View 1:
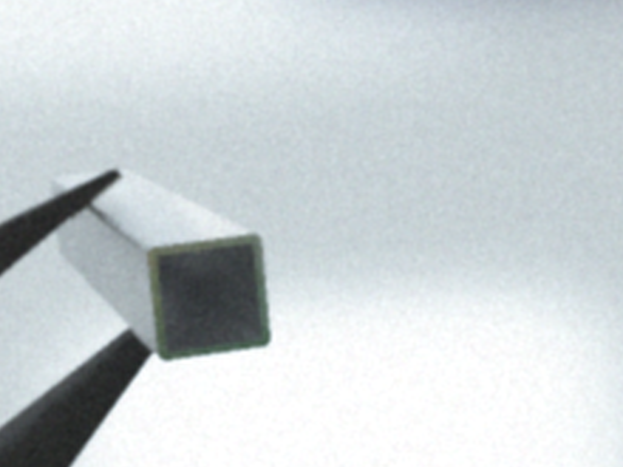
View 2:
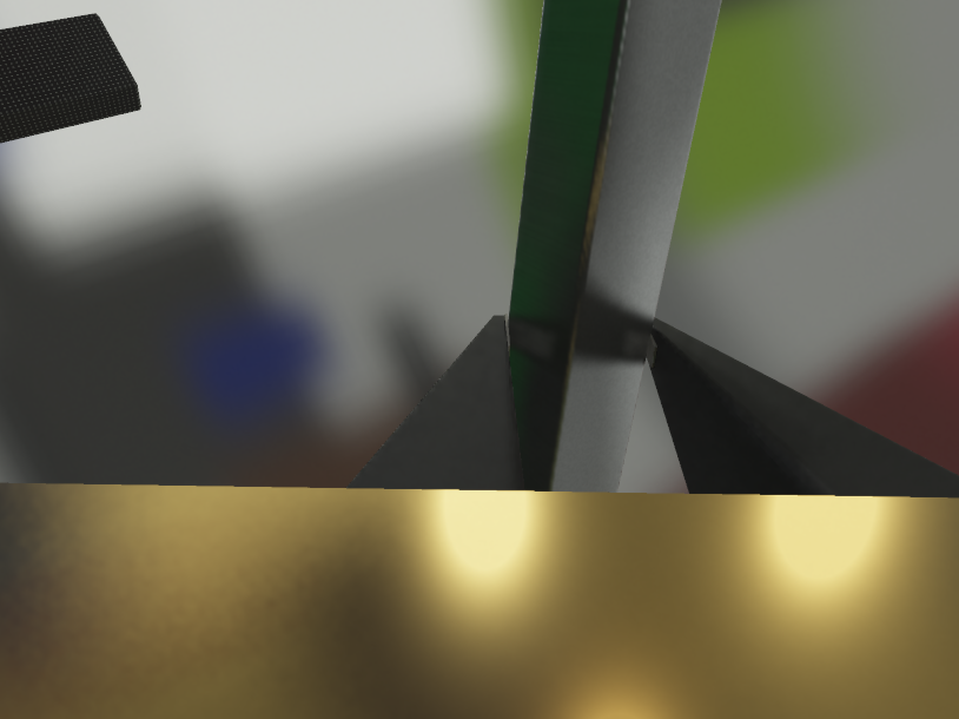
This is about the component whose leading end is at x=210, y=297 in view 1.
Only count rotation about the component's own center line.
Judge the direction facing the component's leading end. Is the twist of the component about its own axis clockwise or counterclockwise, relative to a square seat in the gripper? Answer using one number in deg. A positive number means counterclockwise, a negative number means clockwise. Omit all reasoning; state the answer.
-32

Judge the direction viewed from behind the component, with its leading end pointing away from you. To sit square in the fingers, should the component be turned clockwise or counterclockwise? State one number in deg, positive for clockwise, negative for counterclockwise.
32

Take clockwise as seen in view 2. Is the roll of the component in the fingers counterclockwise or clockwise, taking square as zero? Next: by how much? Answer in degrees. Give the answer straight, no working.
Counterclockwise, 32°
